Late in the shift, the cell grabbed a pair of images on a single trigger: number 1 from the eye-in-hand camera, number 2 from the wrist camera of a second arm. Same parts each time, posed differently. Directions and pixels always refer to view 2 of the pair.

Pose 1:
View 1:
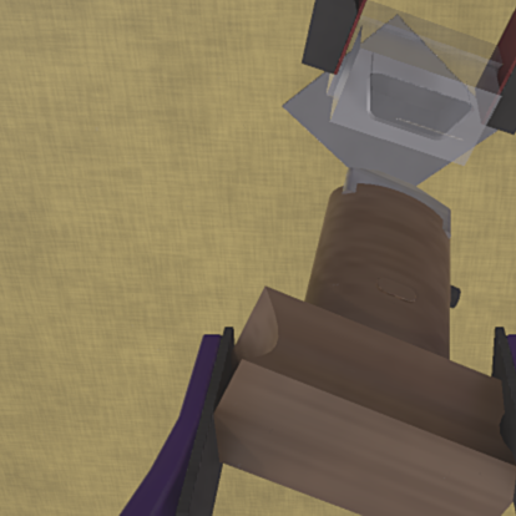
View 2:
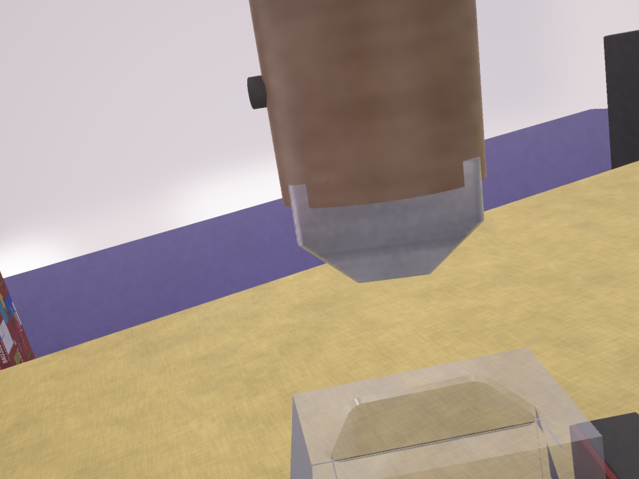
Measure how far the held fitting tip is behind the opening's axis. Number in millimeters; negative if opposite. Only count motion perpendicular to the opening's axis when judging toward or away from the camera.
+11.4

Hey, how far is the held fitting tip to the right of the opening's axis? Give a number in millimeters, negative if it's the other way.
-0.6

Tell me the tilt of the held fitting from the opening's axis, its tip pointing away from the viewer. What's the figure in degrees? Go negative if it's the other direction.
0

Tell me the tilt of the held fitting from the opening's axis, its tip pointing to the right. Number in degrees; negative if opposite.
-4

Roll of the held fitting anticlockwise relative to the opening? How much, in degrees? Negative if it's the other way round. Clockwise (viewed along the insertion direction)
-3

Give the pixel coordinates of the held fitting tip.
(392, 273)

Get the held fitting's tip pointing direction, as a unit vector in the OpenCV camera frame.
[0.15, 0.95, 0.29]

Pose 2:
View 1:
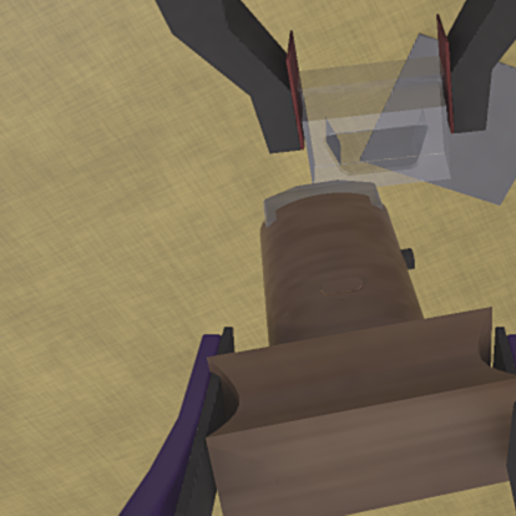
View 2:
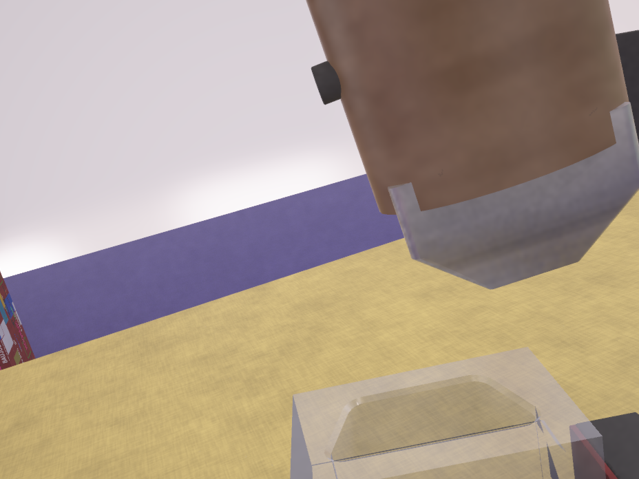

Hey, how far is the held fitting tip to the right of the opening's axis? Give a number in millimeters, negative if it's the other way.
+13.8

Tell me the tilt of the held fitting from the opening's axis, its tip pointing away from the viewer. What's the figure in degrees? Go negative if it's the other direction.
+2

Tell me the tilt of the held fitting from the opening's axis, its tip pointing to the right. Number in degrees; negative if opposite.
+8

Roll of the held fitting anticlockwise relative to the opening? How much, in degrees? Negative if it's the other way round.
-3

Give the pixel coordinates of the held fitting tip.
(528, 268)

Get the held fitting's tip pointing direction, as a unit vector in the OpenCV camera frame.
[0.35, 0.89, 0.27]

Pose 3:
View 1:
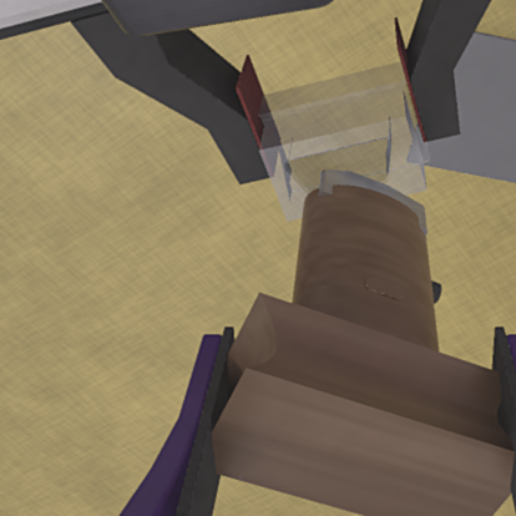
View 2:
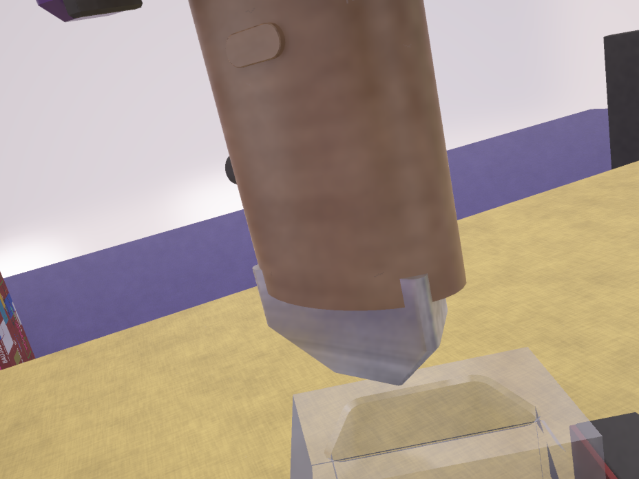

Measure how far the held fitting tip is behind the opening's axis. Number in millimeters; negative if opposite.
+0.2

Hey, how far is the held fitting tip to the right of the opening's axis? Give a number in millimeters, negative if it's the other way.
-4.7

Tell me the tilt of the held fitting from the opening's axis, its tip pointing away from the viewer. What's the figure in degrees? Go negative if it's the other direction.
0

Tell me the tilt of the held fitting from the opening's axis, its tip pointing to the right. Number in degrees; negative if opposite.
0

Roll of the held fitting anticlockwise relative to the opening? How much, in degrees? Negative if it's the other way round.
-39

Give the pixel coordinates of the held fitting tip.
(374, 369)

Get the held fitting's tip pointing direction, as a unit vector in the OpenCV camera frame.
[0.22, 0.93, 0.28]

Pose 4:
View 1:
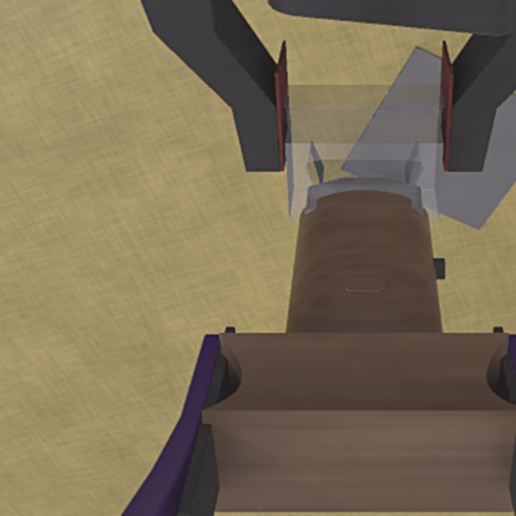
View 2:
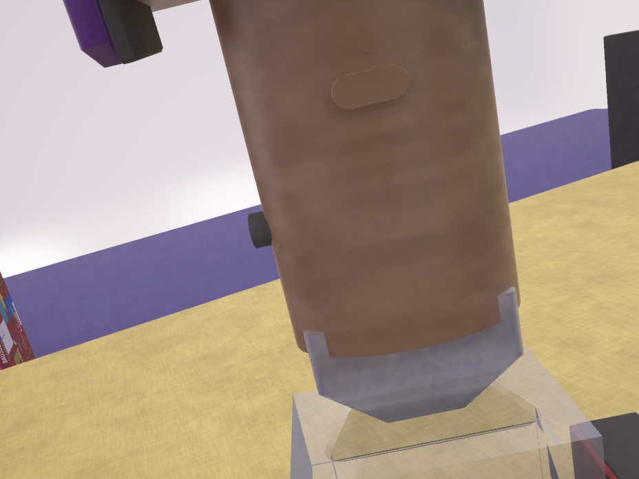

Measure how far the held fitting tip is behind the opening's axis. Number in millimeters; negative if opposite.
0.0

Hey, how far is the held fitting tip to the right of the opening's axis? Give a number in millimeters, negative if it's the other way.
0.0

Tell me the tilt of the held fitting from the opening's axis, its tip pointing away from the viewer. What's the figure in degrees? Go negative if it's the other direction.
0

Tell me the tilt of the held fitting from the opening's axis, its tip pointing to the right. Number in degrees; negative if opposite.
0

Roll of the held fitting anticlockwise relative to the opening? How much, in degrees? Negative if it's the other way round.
0

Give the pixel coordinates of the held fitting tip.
(422, 405)

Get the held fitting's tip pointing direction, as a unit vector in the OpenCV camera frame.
[0.22, 0.93, 0.28]
